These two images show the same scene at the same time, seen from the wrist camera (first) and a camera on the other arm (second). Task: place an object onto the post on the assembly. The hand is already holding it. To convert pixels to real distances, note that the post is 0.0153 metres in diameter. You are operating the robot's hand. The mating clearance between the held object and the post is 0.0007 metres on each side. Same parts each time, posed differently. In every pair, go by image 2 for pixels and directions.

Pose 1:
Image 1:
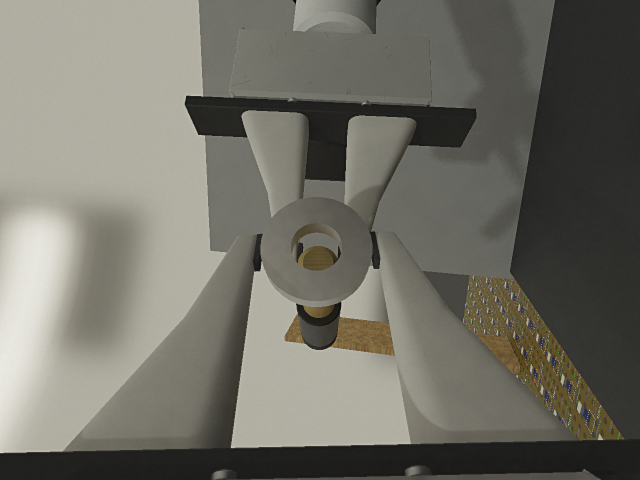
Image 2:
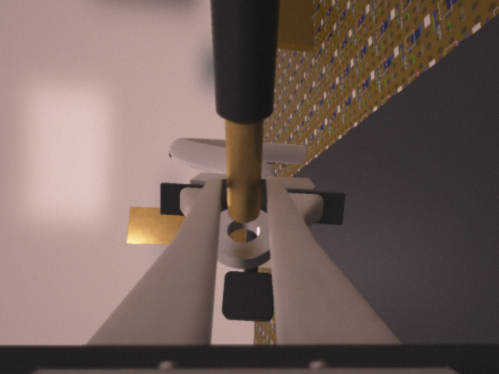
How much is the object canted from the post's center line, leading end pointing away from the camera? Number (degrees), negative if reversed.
-2
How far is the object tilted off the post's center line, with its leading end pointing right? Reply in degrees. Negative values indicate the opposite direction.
0
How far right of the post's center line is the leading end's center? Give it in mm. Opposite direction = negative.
-0.3
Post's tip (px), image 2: [243, 215]
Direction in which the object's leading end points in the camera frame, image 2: [0.00, -0.78, -0.62]

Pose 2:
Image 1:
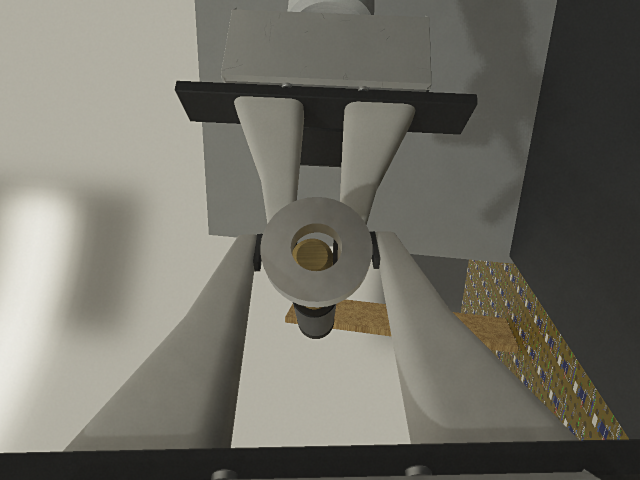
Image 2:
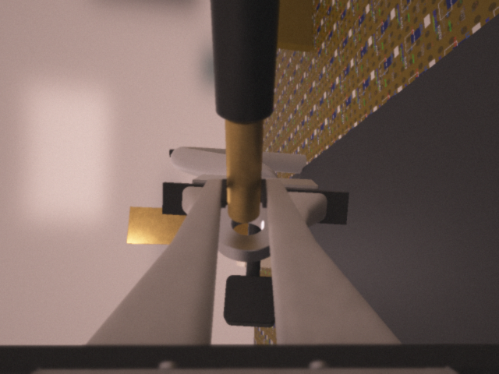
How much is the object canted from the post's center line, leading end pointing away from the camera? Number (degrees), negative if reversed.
-1
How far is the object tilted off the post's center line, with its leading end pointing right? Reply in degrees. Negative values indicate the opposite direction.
0
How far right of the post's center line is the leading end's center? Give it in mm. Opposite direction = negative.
1.9
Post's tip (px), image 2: [243, 215]
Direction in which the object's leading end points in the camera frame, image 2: [0.01, -0.80, -0.60]

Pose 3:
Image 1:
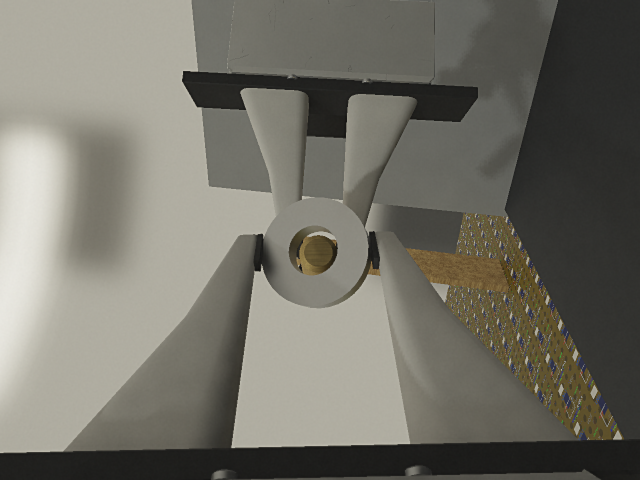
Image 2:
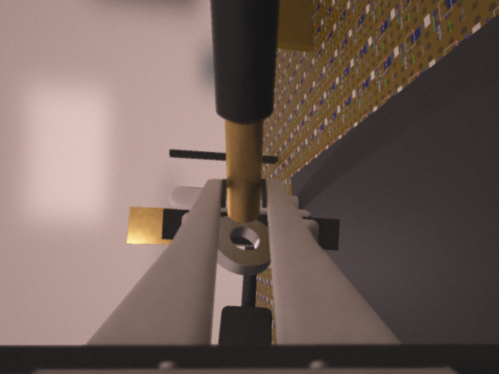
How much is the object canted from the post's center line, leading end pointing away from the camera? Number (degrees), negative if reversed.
-1
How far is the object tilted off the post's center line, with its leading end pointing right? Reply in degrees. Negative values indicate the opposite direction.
15
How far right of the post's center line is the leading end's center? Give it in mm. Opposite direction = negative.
0.6
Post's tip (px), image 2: [243, 215]
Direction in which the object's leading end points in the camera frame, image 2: [0.28, -0.77, -0.58]

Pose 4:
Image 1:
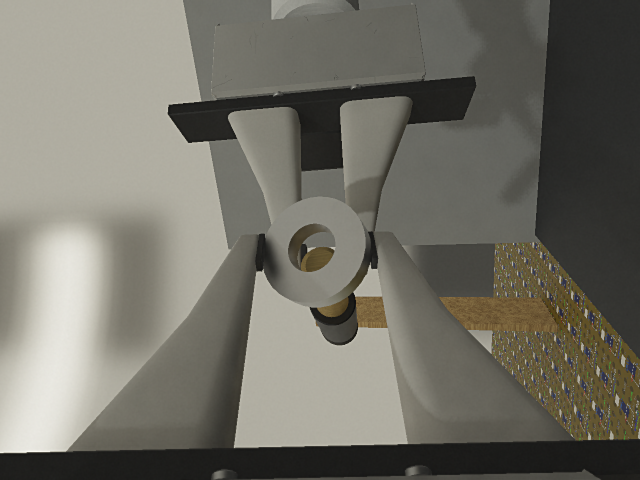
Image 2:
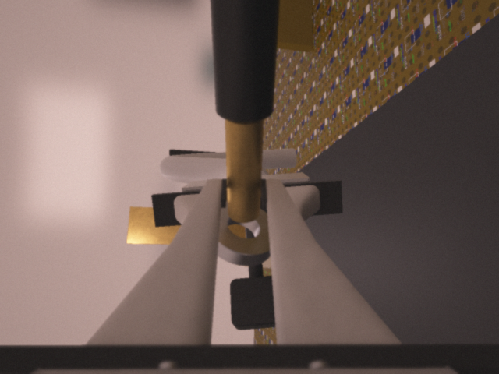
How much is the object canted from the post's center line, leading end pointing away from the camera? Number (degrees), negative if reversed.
-1
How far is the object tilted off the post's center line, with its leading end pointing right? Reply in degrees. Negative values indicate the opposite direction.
15
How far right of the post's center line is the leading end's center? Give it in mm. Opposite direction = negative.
0.0
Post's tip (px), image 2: [243, 215]
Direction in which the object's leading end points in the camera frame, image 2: [0.27, -0.77, -0.57]

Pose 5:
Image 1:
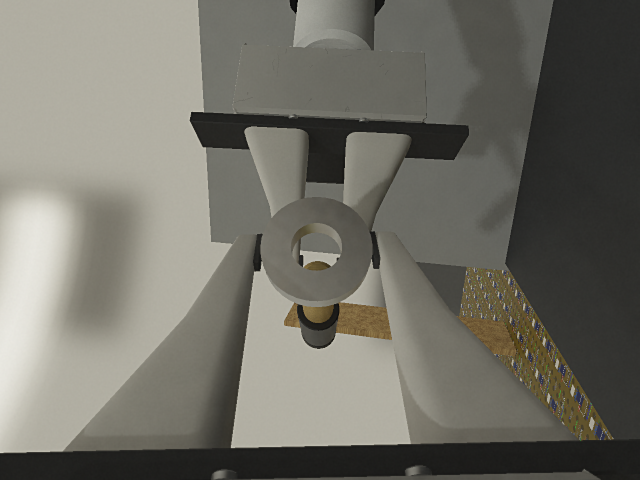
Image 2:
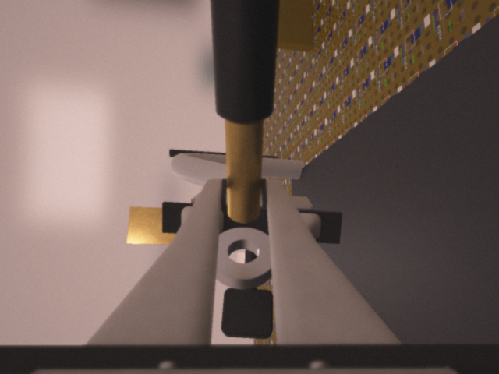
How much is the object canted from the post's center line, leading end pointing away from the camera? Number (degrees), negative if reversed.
0
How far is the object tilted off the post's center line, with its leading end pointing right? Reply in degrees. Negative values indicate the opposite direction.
0
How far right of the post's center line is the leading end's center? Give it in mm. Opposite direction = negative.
-0.2
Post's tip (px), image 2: [243, 215]
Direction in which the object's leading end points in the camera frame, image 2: [0.01, -0.81, -0.59]

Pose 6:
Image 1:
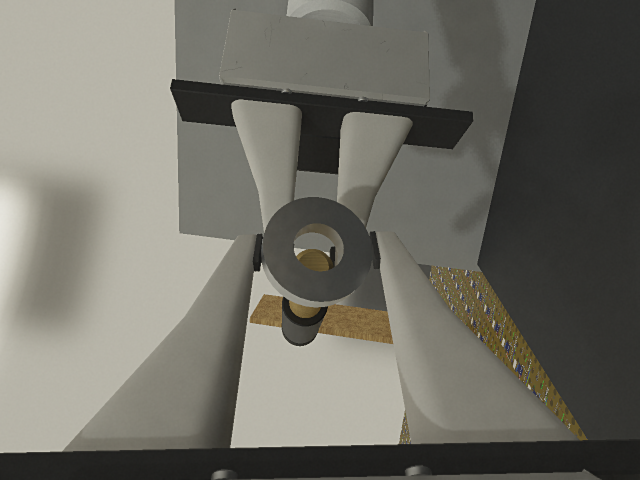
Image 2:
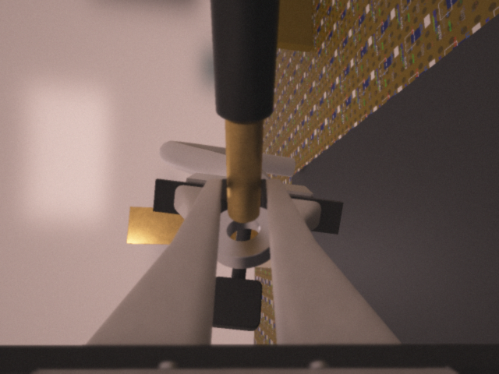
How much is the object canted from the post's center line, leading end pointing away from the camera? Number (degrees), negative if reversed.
0
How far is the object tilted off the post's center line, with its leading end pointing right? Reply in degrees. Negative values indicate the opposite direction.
-7
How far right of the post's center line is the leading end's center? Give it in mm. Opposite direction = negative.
-0.3
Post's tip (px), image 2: [243, 215]
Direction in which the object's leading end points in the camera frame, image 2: [-0.12, -0.80, -0.58]
